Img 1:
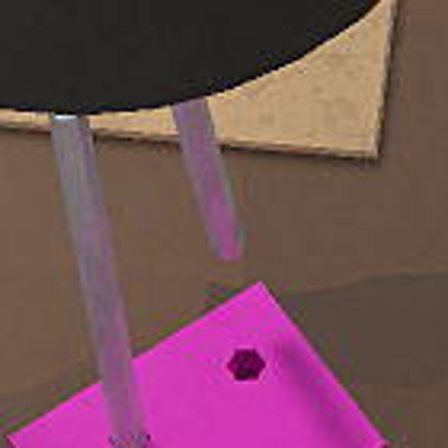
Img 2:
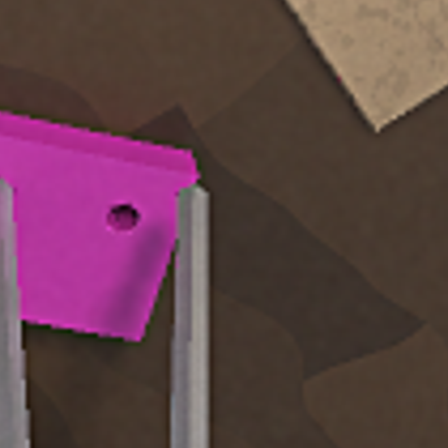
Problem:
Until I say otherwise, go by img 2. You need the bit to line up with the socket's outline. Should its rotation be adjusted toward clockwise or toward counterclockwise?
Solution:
It should be adjusted toward clockwise.

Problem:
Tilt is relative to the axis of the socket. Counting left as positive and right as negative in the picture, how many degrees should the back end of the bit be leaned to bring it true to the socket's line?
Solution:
-9°

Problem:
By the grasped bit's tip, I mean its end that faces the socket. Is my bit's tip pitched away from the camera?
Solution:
No.

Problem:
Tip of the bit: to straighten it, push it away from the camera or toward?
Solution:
Away

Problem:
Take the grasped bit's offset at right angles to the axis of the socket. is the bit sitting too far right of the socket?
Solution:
yes

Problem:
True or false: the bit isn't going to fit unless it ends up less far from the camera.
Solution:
False

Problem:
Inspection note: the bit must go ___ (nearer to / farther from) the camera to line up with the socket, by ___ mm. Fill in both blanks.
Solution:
Farther from, 6.6 mm

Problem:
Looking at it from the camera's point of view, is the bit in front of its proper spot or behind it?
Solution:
front
